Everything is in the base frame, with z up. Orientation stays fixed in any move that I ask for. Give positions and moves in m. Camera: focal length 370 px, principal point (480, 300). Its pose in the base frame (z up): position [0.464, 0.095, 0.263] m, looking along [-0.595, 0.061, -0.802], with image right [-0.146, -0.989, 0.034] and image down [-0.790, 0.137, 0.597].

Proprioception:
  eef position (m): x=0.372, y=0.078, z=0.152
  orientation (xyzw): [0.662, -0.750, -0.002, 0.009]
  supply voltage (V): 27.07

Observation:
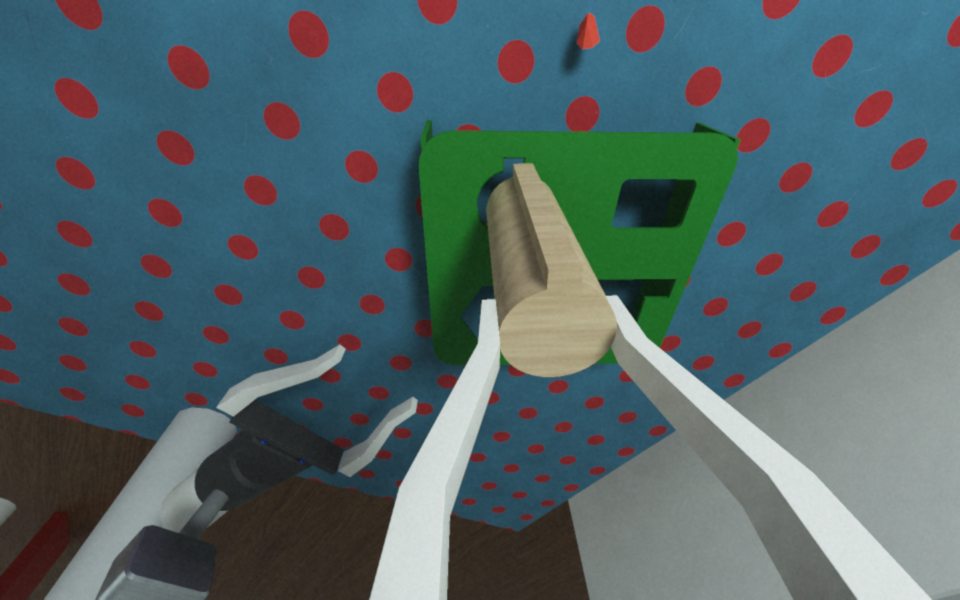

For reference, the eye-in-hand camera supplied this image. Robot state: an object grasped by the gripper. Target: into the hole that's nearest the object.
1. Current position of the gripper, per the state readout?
x=0.372, y=0.078, z=0.152

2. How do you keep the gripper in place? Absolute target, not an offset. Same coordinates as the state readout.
x=0.372, y=0.078, z=0.152
